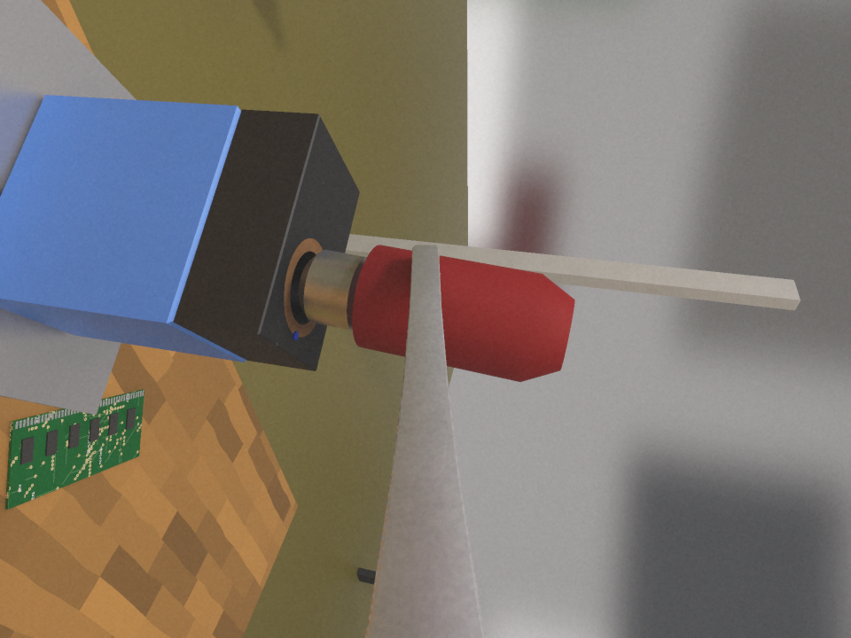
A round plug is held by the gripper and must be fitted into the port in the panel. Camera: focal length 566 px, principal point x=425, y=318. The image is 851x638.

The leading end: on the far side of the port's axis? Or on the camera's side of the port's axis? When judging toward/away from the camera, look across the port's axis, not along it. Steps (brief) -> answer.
Leading end at x=310, y=284, port at x=307, y=288
Gap along the axis ≈ 2.1 mm
Pushed straight in, it lands at x=301, y=283
Its miss has a component of 6.3 px towards the camera
Scale that way ≈ 1.94 px/mm
Offset = 6.3 / 1.94 = 3.2 mm
So: Camera's side

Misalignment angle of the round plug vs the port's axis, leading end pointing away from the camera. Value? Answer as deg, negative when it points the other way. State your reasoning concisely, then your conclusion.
If it were straight, the round plug would be seen about 66° from end-on
It's seen about 66° from end-on
Its tail end leans 66 - 66 = 0°
So: 0
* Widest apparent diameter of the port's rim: 74 px
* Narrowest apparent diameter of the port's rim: 31 px
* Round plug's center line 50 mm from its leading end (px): x=544, y=330
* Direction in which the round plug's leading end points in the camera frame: [-0.96, -0.19, 0.20]
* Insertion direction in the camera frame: [-0.97, -0.13, 0.21]
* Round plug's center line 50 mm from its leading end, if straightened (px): x=547, y=313
